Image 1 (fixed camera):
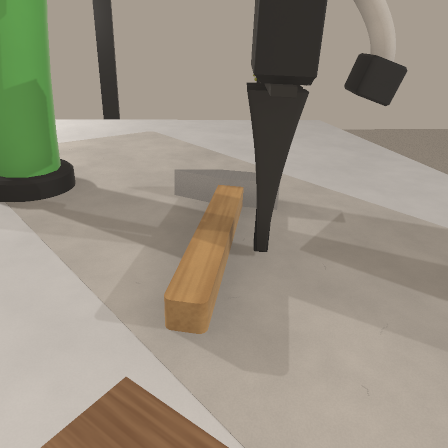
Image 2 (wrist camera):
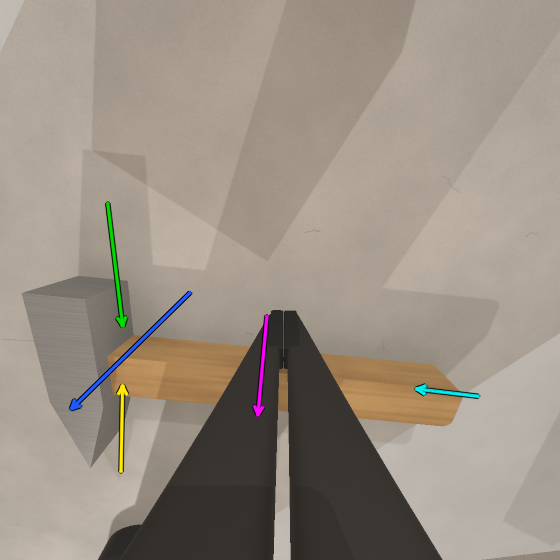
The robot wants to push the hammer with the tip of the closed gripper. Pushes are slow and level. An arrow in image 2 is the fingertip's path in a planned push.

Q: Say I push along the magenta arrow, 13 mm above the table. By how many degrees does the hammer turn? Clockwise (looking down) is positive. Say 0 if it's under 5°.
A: 26
